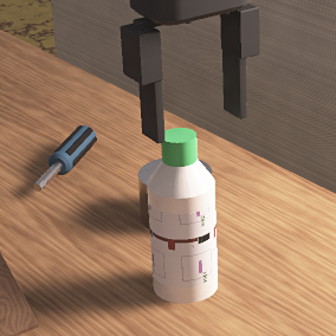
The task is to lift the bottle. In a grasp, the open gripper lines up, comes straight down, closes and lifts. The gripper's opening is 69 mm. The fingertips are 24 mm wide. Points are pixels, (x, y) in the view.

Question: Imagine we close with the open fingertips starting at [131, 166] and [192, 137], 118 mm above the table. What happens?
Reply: It slips out as the fingers close.
